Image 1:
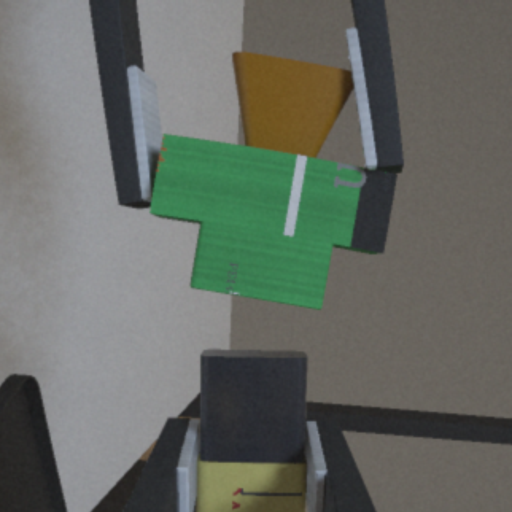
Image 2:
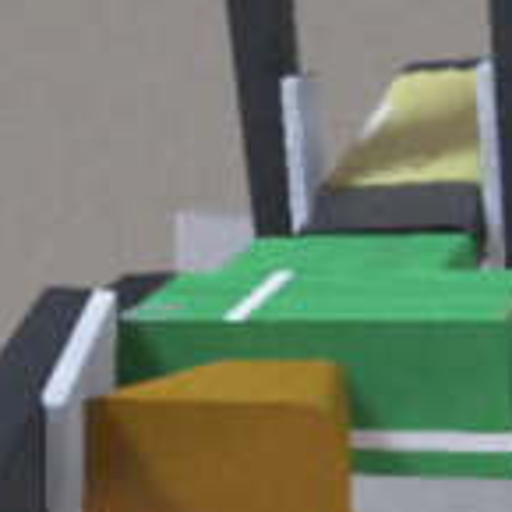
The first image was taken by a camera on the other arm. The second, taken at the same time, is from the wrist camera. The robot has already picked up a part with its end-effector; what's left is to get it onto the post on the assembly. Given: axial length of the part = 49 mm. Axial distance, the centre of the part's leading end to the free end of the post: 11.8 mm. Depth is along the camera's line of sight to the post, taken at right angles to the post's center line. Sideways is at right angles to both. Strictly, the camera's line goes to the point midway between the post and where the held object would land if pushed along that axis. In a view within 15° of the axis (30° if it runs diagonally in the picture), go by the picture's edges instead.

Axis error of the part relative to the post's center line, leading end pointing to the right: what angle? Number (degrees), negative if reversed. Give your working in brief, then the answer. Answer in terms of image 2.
Leading end at x=366, y=303
30 mm back along its center line: x=278, y=400
If it were straight, that would be at x=322, y=399
The difference has a component of 40.1 px to the left
At about 10.21 px/mm, that's 40.1 / 10.21 = 3.9 mm
Its rear end leans asin(3.9 / 30) = 7° that way, so its leading end points to the right
So: 7
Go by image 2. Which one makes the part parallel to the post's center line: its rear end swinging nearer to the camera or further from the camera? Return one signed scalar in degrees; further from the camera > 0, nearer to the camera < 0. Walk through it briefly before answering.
Leading end at x=366, y=303
30 mm back along its center line: x=278, y=400
If it were straight, that would be at x=322, y=399
The difference has a component of 20.3 px further from the camera
At about 9.36 px/mm, that's 20.3 / 9.36 = 2.2 mm
Its rear end leans asin(2.2 / 30) = 4° that way, so its leading end points nearer to the camera
So: -4
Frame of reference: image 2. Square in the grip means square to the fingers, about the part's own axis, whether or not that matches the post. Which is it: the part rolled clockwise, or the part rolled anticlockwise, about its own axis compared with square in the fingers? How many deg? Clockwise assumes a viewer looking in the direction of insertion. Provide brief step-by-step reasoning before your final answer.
Across its leading end, its midline runs from x=360, y=235 to x=373, y=370
Square in the fingers, that would run from x=371, y=236 to x=362, y=369
So it's rolled about 10° anticlockwise
So: anticlockwise, 10 degrees
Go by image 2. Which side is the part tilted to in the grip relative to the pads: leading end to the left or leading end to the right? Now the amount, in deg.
right, 17 degrees
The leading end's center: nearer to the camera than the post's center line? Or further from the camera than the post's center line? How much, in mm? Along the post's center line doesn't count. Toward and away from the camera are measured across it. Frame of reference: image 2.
0.0 mm
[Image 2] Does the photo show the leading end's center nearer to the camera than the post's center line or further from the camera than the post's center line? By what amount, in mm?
0.0 mm
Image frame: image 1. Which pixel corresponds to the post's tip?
x=254, y=353
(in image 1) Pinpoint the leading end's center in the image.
x=255, y=296
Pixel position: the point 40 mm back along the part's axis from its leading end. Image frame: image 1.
x=287, y=109
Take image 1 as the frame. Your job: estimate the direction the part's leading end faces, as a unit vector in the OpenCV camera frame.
[-0.17, 0.97, 0.19]
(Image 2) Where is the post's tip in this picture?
x=380, y=273
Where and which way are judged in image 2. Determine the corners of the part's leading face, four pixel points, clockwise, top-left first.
x=252, y=237, x=472, y=233, x=483, y=371, x=268, y=368
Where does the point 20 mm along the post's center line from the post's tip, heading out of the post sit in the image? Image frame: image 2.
x=356, y=326
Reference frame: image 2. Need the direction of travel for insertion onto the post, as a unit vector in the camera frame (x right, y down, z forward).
[0.18, -0.31, 0.94]
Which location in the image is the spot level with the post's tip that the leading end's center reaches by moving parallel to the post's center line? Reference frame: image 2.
x=380, y=273
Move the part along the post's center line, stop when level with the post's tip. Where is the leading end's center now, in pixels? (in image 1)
x=254, y=353
